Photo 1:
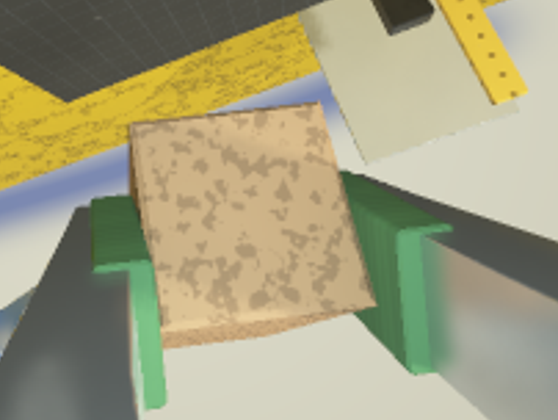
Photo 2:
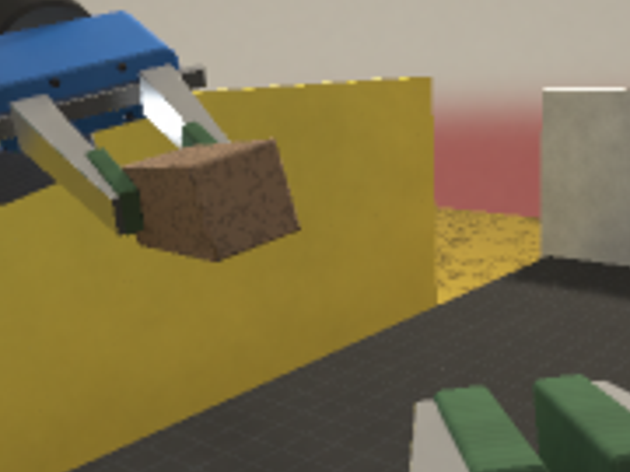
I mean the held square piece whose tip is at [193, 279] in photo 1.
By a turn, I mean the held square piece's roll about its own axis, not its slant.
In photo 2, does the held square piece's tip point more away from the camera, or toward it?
toward

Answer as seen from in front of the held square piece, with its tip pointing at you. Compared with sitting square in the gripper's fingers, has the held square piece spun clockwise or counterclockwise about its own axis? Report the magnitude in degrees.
0 degrees
